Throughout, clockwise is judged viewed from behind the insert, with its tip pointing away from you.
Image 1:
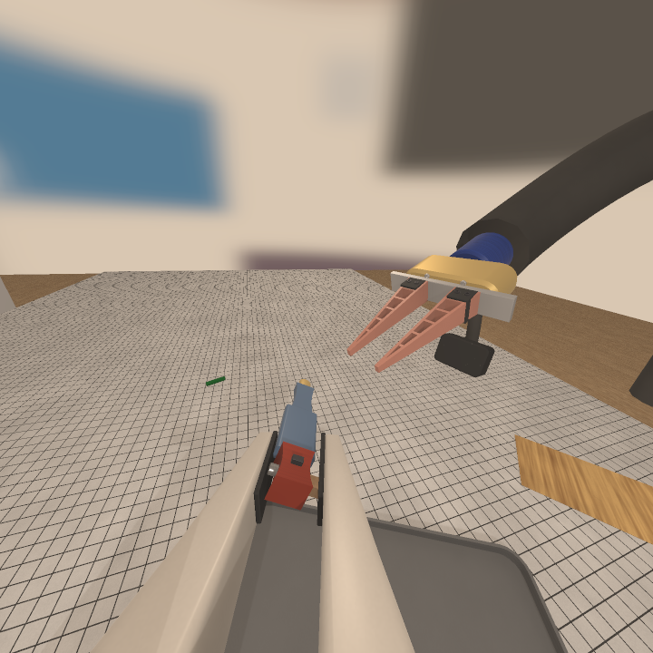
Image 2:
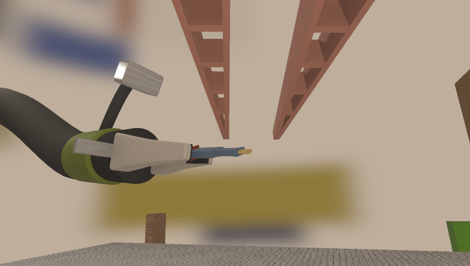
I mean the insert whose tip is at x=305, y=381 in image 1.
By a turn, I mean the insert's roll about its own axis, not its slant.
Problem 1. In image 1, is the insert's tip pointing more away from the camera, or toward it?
Away
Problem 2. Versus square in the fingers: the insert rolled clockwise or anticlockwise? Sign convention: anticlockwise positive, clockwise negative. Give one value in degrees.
-21
